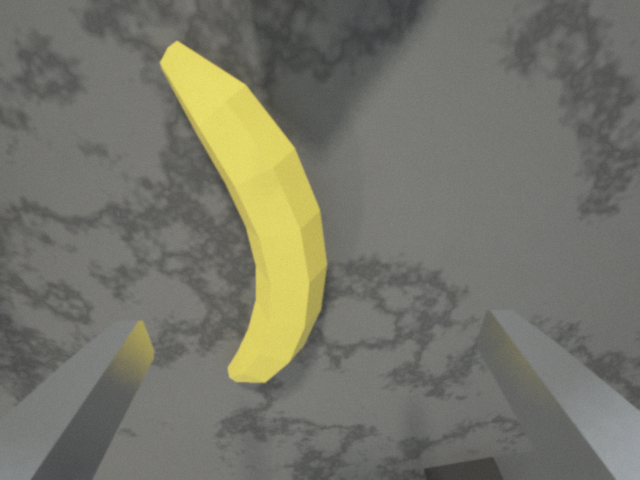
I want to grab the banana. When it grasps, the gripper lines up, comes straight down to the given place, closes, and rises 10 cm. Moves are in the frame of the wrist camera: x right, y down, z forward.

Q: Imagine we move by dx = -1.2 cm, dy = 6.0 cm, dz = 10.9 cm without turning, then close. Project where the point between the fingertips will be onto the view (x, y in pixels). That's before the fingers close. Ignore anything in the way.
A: (300, 376)

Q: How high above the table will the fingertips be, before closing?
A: 0.3 cm

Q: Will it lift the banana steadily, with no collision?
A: No.

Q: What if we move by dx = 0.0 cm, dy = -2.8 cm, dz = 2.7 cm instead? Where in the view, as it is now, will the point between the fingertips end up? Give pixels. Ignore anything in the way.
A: (317, 240)

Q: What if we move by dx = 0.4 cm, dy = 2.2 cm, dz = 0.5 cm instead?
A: (328, 393)

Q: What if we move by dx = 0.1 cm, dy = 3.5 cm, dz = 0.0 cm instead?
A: (321, 444)

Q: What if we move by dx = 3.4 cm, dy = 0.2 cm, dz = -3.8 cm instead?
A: (488, 398)

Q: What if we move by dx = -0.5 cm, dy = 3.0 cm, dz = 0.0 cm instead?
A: (299, 427)

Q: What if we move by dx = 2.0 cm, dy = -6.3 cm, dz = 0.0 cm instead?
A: (381, 129)
